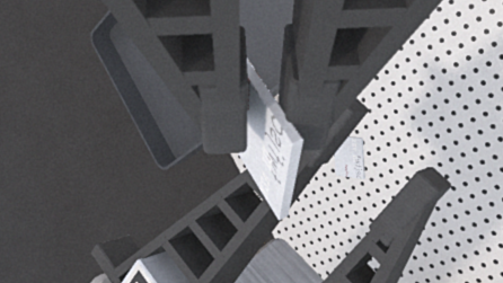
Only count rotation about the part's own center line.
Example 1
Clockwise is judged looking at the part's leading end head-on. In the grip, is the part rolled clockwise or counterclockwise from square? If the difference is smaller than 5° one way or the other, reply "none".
clockwise
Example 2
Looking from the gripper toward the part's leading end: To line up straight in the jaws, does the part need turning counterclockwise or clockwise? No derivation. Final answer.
clockwise
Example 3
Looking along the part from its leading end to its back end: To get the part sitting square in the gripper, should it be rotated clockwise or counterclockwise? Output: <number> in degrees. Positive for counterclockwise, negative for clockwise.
+26
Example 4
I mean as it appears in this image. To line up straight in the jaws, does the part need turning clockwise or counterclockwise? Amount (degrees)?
26° clockwise
